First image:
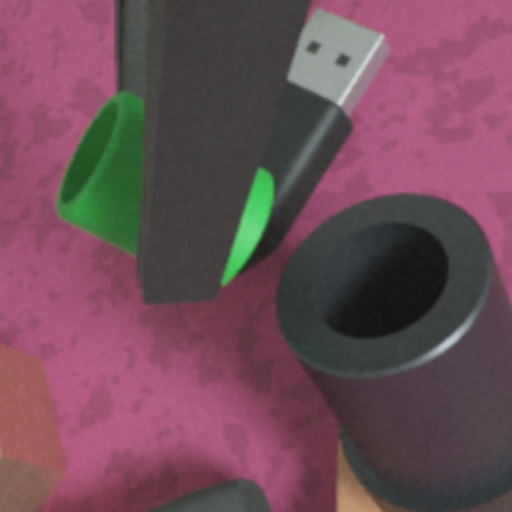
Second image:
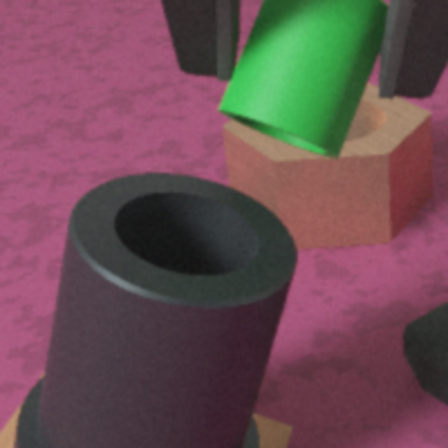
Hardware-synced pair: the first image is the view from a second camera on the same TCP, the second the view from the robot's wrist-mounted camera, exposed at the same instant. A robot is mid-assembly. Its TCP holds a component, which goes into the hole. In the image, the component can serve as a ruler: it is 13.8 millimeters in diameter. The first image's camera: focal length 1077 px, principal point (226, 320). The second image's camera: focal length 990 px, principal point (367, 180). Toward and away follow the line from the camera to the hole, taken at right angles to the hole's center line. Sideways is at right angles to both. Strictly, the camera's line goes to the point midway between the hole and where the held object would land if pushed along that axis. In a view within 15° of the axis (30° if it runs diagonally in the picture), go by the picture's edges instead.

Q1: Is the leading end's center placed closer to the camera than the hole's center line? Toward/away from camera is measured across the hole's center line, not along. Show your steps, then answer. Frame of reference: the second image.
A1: The second image: leading end at (278, 134), hole at (187, 231)
The first image: leading end at (233, 230), hole at (378, 278)
Let g be the gap along the axis, d the offset away from the second image's camera, and s the offset to the right in the second image
s ≈ 6.6 mm
In the second image it looks 12.2 mm out along the axis: 0.83 g + 0.55 d - 0.02 s = 12.2
In the first image it looks -10.9 mm across the axis (right is positive): -0.98 d + 0.21 s = -10.9
Solving: g = 6.6 mm, d = 12.5 mm
Answer: No

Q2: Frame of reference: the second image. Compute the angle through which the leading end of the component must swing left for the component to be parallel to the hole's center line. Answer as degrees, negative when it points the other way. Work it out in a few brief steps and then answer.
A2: Leading end at (278, 134)
10 mm back along its center line: (312, 49)
If it were straight, that would be at (301, 50)
The difference has a component of 12.7 px right
At about 9.51 px/mm, that's 12.7 / 9.51 = 1.3 mm
Its back end leans asin(1.3 / 10) = 7° that way, so its leading end points left
Answer: -7

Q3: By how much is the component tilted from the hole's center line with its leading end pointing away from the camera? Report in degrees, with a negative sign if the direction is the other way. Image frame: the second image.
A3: -32

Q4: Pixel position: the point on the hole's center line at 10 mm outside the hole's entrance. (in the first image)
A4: (347, 216)

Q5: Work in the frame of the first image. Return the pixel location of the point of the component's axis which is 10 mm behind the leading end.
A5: (150, 185)

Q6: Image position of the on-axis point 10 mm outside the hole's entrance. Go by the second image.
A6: (207, 144)

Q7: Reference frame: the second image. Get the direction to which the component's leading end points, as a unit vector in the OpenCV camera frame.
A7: [-0.36, 0.93, -0.08]

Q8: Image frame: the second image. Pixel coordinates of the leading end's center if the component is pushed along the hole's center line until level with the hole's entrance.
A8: (265, 185)

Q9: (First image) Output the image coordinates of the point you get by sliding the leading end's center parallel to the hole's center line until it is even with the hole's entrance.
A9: (257, 267)

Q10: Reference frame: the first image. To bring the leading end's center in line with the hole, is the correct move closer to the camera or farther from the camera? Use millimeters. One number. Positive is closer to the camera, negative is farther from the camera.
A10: 9.8

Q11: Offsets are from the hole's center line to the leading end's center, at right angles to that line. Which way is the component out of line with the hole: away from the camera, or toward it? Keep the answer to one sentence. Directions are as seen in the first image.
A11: It is out of line away from the camera.

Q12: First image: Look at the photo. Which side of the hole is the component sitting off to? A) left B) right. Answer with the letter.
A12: A

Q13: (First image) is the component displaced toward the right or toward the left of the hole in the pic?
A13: toward the left
